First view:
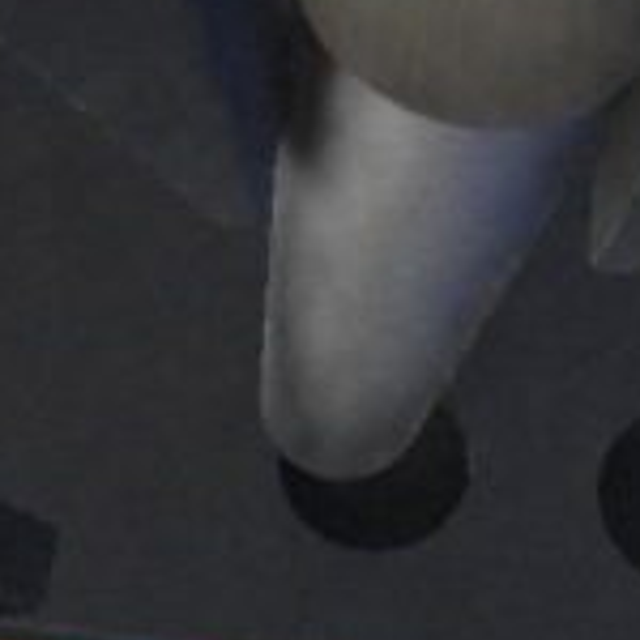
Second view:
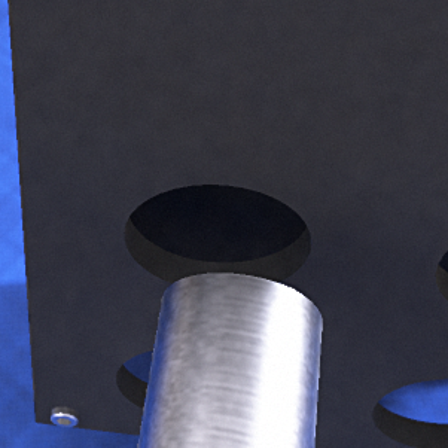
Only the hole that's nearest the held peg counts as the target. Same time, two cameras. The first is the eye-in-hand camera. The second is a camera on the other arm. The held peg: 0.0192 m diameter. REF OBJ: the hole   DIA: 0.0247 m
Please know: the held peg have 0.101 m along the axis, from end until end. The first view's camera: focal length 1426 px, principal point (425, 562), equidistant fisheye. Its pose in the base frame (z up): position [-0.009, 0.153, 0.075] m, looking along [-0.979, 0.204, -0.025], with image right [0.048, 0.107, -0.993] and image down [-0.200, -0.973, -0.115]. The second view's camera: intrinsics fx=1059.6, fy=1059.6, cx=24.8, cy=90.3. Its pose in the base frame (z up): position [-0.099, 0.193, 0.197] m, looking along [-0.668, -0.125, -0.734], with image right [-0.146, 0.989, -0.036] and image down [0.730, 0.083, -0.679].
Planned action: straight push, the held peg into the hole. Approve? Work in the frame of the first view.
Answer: Not yet. Swing the held peg's rear end 5° to the left and 5° further from the camera, pivoting on its tip. Move the held peg 4 mm to the right and 3 mm nearer to the camera. Then slide it straight in.
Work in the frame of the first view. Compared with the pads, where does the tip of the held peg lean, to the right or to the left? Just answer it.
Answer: Left
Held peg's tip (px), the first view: (342, 399)
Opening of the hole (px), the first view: (374, 456)
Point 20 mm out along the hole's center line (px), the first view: (377, 408)
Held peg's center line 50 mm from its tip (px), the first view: (383, 268)
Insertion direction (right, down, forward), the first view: [-0.05, 0.20, 0.98]
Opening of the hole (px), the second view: (216, 241)
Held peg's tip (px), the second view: (240, 312)
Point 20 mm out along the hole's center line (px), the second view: (212, 378)
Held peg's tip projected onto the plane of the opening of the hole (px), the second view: (241, 224)
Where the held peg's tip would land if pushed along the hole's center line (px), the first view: (343, 431)
